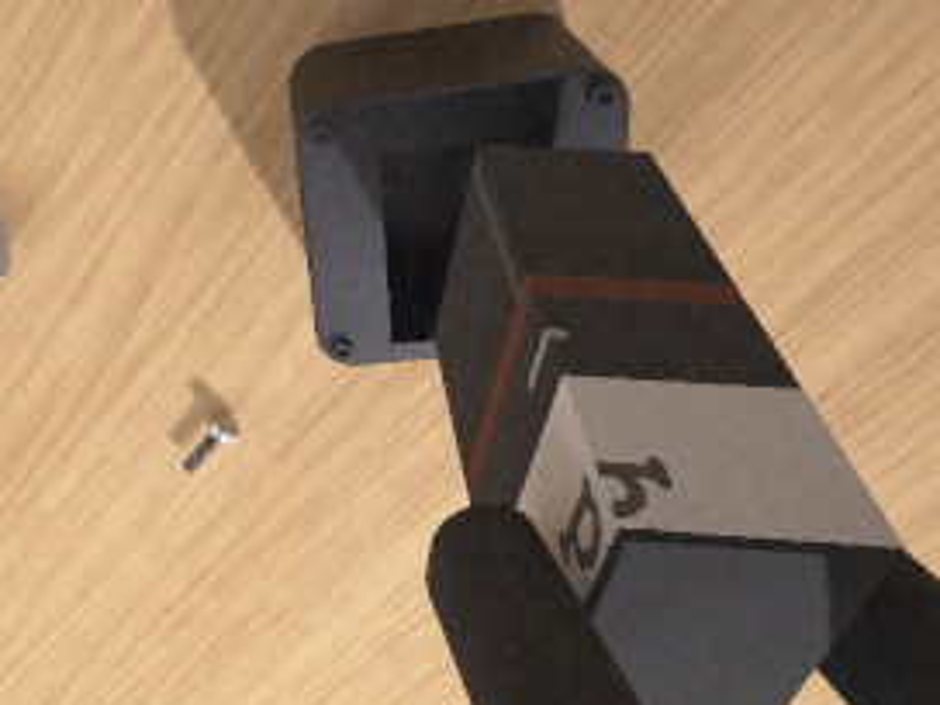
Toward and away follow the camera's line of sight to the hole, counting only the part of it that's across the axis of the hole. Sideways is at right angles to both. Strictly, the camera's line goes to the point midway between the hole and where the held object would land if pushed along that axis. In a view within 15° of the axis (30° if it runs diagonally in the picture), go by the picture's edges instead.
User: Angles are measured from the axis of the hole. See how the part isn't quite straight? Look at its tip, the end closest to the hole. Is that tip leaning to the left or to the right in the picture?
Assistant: Right

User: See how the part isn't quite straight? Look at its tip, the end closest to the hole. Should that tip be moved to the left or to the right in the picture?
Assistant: Left

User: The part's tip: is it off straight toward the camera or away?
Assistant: Toward, by 5.7°.

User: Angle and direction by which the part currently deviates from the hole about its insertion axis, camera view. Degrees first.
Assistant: 10.9° clockwise

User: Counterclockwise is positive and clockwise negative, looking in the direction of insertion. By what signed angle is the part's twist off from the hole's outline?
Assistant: -10.9°

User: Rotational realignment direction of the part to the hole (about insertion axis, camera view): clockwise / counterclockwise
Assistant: counterclockwise

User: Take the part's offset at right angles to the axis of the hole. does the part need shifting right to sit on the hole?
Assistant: no

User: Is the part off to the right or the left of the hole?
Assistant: It's off to the right.

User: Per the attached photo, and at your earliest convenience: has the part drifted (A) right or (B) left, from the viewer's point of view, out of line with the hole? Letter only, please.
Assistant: A
